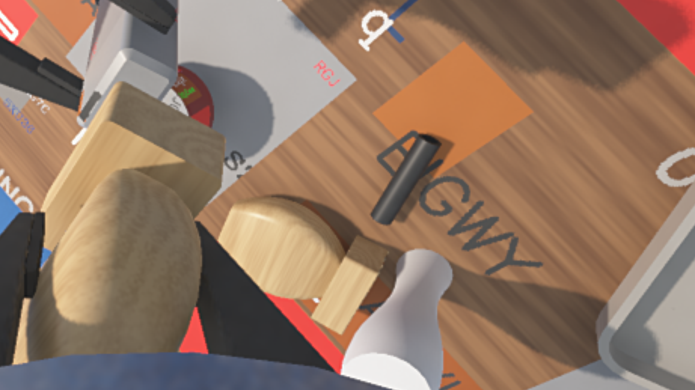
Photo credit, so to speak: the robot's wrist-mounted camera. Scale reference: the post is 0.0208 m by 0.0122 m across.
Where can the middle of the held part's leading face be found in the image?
(131, 168)
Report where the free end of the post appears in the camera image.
(125, 103)
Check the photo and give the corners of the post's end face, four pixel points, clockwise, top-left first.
(127, 58), (170, 80), (123, 144), (82, 125)
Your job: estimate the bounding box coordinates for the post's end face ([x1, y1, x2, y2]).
[82, 58, 170, 144]
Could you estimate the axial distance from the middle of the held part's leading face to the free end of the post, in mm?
22.8 mm
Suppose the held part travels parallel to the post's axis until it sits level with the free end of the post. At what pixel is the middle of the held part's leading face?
(138, 89)
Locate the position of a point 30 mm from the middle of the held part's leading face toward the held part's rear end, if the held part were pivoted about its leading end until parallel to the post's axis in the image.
(118, 316)
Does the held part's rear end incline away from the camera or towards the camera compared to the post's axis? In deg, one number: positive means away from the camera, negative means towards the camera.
-3
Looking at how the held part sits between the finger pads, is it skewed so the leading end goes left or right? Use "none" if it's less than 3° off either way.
Right
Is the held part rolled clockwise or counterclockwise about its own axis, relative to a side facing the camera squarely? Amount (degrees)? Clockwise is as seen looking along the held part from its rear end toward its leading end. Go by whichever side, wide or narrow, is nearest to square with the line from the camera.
Clockwise, 16°
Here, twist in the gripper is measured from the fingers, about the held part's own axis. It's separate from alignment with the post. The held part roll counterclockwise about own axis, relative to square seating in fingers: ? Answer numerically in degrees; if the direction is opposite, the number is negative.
-23
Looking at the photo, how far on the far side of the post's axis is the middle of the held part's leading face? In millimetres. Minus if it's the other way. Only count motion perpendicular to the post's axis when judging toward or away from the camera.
-3.4
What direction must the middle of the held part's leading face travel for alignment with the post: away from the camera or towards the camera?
Away
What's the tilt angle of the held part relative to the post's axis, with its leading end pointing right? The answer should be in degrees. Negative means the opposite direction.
6
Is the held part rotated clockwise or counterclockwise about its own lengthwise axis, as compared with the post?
Counterclockwise
